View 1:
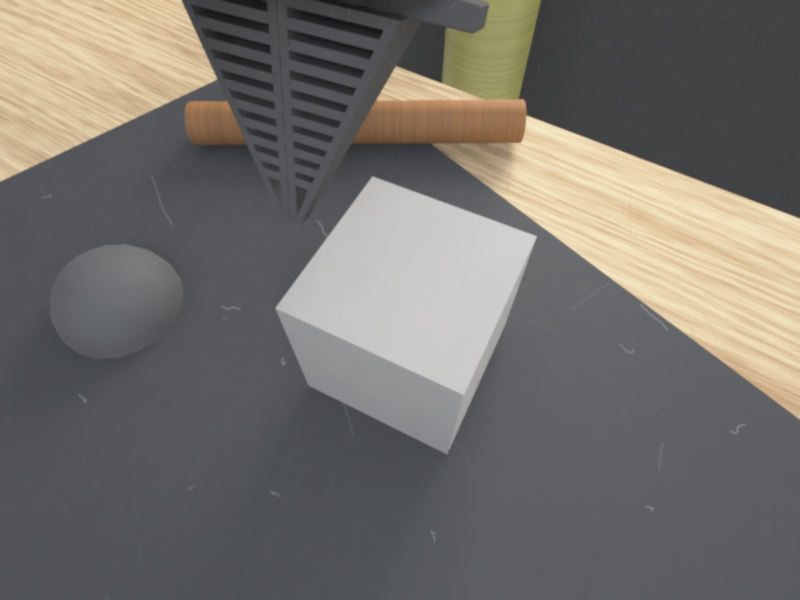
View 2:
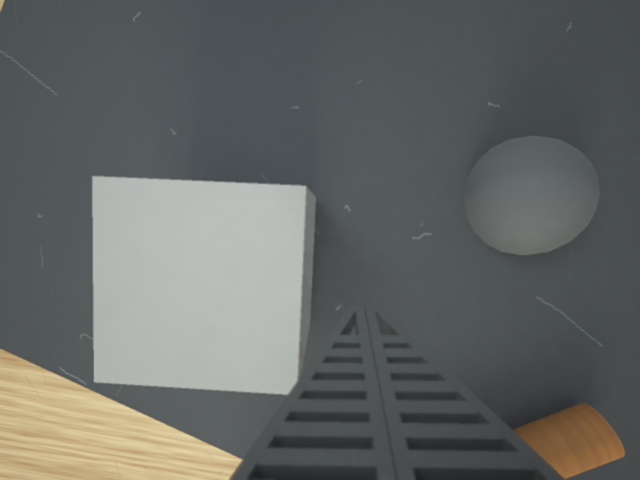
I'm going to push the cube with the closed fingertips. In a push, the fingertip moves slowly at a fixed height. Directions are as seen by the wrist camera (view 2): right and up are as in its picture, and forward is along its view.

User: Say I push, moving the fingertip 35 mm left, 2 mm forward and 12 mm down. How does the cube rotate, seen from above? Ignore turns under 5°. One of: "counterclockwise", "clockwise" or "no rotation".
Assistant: clockwise

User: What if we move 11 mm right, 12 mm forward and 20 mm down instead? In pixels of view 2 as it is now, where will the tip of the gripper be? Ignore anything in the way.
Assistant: [391, 362]

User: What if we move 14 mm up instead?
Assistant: [364, 263]
